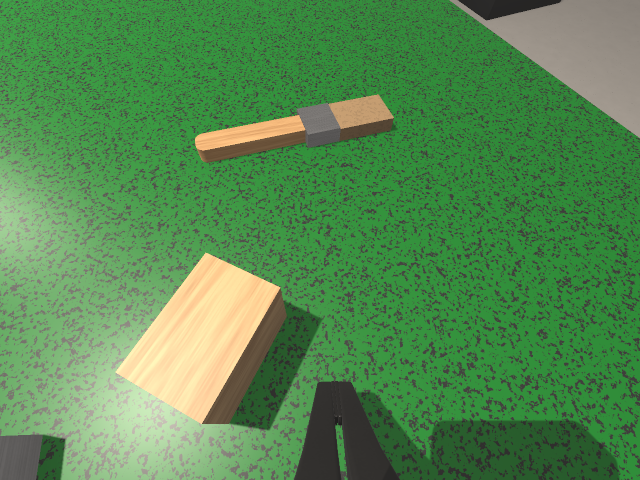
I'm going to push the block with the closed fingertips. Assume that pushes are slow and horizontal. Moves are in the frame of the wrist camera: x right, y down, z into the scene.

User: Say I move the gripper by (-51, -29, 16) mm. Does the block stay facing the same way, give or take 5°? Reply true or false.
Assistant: false

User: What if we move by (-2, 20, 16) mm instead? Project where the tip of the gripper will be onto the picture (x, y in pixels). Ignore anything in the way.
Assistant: (328, 411)
